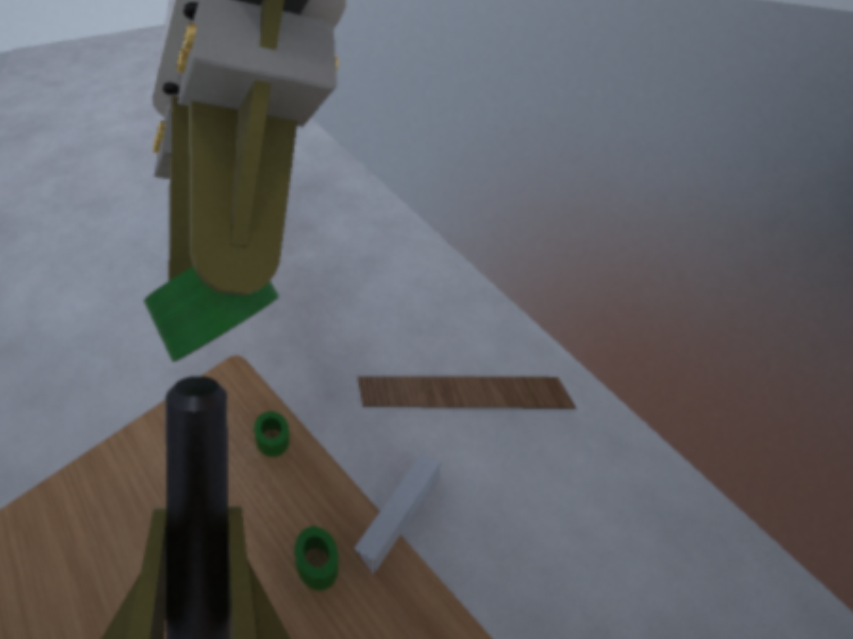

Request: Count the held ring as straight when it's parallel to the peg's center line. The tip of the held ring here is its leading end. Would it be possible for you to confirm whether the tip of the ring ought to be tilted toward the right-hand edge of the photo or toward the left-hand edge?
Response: It ought to be tilted toward the left-hand edge.
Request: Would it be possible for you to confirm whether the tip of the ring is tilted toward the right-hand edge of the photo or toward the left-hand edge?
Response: It is tilted toward the right-hand edge.
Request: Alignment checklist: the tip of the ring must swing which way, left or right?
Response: left
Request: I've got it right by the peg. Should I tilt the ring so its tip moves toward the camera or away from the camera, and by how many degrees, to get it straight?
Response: Tip away from the camera, 18°
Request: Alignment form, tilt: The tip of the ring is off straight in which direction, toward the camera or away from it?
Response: The tip is off straight by 18° toward the camera.
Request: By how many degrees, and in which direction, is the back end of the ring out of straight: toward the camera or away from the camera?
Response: 18°, away from the camera
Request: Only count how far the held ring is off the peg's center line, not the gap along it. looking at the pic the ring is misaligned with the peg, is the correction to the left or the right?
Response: to the left
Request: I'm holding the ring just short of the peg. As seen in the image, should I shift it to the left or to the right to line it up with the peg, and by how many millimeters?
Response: To the left, 6.0 mm
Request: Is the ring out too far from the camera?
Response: Yes
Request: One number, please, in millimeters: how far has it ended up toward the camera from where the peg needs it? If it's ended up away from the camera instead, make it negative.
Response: -2.2 mm
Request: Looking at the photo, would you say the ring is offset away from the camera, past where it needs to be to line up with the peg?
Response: Yes
